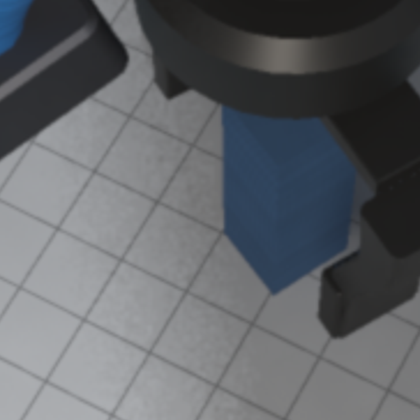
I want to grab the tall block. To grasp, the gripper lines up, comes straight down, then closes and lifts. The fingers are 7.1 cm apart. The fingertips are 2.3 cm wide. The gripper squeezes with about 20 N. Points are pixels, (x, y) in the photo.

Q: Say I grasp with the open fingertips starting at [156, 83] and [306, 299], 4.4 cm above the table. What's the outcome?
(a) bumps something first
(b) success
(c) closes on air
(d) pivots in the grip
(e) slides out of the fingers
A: b
